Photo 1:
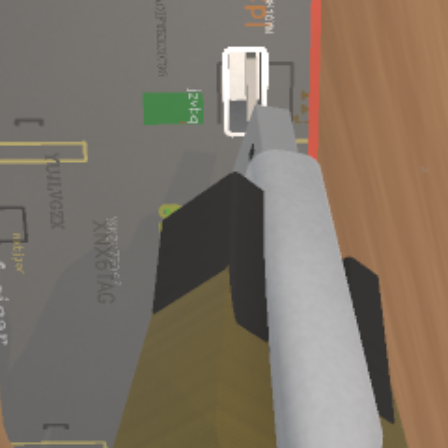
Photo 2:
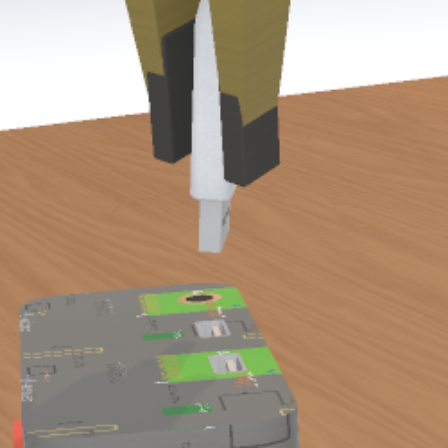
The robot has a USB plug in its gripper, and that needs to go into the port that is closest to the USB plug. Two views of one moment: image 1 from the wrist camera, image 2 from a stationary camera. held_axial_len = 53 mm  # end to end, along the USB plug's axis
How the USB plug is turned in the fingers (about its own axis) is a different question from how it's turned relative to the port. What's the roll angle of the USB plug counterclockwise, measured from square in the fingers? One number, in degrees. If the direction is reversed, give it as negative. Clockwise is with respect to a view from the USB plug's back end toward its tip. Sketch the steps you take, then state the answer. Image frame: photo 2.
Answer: Across its tip, its midline runs from (202, 240) to (224, 242)
Square in the fingers, that would run from (205, 238) to (222, 244)
So it's rolled about 30° counterclockwise
So: +30

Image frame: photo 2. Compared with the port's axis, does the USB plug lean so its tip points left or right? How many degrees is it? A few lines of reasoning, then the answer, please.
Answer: Tip at (213, 241)
30 mm back along its center line: (218, 99)
If it were straight, that would be at (204, 92)
The difference has a component of 13.3 px right
At about 5.1 px/mm, that's 13.3 / 5.1 = 2.6 mm
Its back end leans asin(2.6 / 30) = 5° that way, so its tip points left
So: Left, 5°

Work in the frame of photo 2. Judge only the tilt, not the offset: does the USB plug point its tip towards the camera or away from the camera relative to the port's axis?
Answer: Away

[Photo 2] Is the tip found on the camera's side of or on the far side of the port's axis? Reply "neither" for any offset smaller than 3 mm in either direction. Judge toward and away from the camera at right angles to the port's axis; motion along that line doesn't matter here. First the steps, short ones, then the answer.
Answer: Photo 2: tip at (213, 241), port at (212, 328)
Photo 1: tip at (259, 144), port at (245, 92)
Let g be the gap along the axis, d the offset away from photo 2's camera, and s the offset to the right in photo 2
s ≈ 1.4 mm
In photo 2 it looks 17.6 mm out along the axis: 0.97 g + 0.25 d = 17.6
In photo 1 it looks 6.5 mm out along the axis: 0.37 g - 0.92 d + 0.11 s = 6.5
Solving: g = 18.1 mm, d = 0.4 mm
So: neither

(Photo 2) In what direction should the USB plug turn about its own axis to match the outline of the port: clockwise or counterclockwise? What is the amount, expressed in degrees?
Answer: Counterclockwise, 15°

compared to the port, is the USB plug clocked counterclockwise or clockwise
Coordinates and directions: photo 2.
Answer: clockwise
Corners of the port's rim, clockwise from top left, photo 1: (228, 51), (262, 51), (262, 131), (228, 132)
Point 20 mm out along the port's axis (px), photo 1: (247, 153)
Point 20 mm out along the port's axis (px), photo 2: (206, 233)
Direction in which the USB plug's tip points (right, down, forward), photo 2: [0.01, 0.87, 0.49]
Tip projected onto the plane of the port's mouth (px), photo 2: (219, 327)
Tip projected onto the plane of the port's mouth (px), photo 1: (255, 90)

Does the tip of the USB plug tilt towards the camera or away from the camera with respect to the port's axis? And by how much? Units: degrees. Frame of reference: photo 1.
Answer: Towards, 13°

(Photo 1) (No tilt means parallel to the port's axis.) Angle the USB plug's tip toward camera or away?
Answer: away

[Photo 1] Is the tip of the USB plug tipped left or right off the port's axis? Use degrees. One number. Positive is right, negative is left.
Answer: -3

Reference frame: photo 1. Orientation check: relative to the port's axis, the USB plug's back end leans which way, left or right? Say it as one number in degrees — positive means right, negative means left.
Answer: +3
